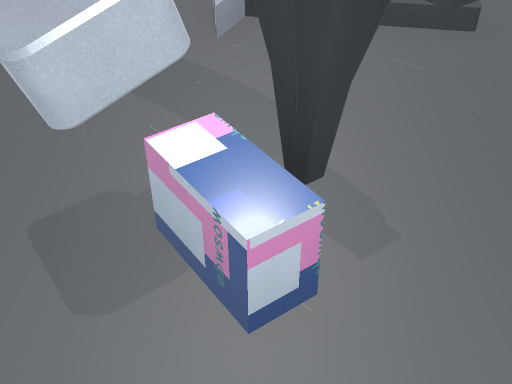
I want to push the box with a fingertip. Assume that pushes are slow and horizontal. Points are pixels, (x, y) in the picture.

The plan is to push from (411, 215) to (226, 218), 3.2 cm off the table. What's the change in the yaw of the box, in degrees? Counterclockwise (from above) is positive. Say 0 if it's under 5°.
-39
